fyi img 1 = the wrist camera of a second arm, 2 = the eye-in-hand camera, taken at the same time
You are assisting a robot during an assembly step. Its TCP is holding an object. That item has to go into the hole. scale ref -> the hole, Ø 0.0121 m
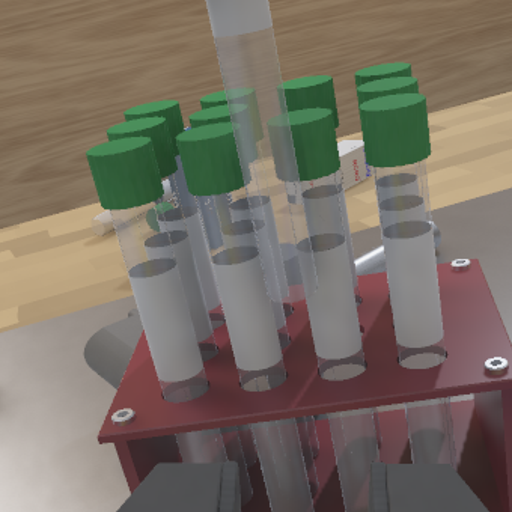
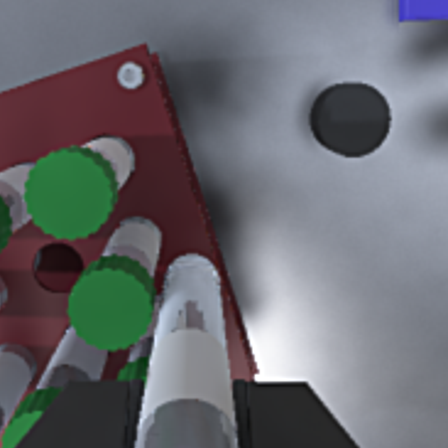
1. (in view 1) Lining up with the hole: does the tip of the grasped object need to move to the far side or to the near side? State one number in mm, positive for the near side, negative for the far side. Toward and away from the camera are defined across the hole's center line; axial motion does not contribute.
-30.0
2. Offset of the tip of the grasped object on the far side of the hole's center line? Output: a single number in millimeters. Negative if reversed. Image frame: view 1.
-30.0
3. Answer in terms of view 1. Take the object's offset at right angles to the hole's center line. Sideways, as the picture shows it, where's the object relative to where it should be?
Too far left
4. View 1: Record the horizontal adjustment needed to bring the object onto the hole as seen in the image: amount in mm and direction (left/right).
9.4 mm right
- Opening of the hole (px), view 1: (341, 333)
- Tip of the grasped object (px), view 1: (293, 293)
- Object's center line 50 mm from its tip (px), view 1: (246, 47)
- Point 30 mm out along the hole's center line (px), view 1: (322, 222)
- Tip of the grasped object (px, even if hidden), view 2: (191, 280)
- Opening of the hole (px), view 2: (58, 268)
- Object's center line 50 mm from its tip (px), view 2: (189, 359)
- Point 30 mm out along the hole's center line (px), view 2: (33, 300)
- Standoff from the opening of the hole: 25.6 mm
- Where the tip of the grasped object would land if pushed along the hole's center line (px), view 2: (192, 255)
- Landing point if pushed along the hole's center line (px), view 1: (313, 395)
